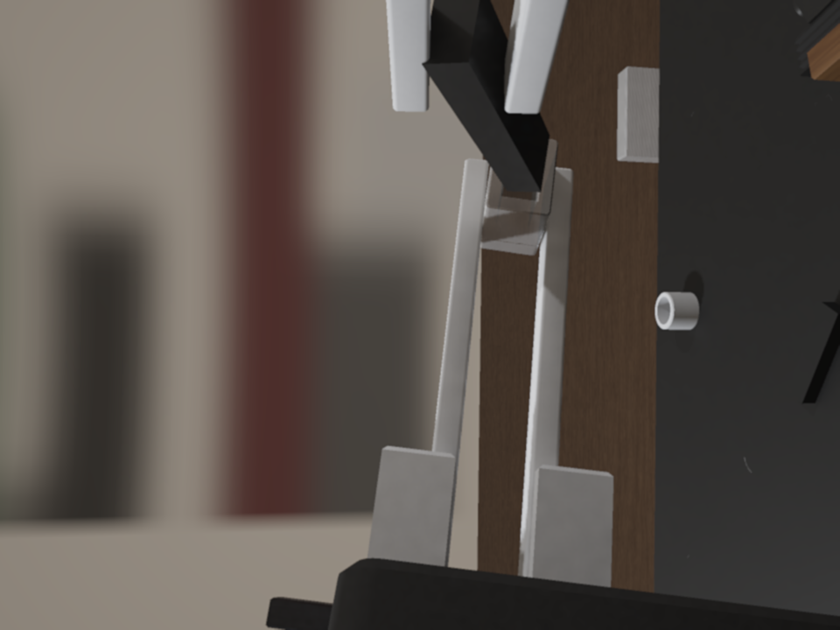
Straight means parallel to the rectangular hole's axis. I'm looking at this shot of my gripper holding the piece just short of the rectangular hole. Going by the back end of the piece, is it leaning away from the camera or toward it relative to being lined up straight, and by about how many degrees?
Toward the camera, 12°
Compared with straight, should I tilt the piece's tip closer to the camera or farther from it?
Closer to the camera.
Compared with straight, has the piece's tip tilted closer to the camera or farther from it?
Farther from the camera.
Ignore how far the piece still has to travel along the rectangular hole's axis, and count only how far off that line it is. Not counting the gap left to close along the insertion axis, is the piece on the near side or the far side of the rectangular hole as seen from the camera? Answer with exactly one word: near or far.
near
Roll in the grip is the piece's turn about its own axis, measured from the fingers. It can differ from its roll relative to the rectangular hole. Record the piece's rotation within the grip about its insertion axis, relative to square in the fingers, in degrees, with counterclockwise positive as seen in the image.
-10°
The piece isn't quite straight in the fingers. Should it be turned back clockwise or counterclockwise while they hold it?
It should be turned back counterclockwise, 10 degrees.
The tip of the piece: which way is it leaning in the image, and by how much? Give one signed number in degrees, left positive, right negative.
-19°
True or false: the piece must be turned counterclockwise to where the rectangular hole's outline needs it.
True
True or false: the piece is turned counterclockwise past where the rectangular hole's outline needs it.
False
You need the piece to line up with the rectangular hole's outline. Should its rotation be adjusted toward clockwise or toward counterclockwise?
It should be adjusted toward counterclockwise.
